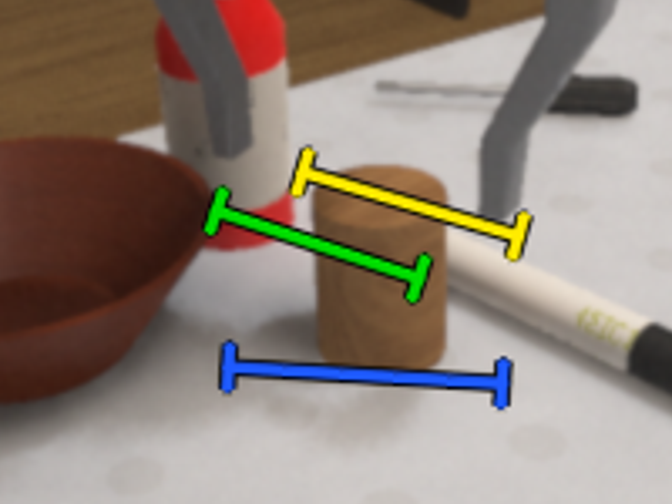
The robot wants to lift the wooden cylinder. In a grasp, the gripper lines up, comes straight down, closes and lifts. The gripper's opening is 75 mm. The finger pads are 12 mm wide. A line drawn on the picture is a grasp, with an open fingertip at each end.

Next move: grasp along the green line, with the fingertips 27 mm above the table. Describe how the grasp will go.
A finger hits the wooden cylinder on the way in.
